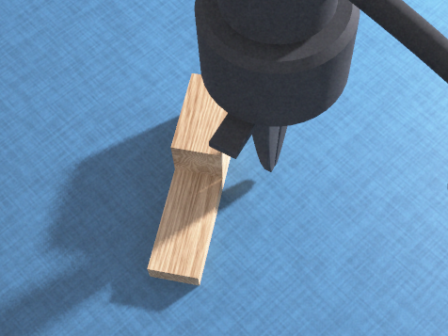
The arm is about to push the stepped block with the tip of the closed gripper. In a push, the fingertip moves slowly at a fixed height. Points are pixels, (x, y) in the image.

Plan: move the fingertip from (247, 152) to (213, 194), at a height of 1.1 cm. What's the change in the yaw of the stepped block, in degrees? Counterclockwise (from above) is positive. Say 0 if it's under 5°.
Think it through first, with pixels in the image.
In the image, it goes mostly down.
The center of mass is at (202, 156).
The push's line passes right of the center of mass.
Pushing down, right of the center of mass, turns it clockwise.
Answer: -7
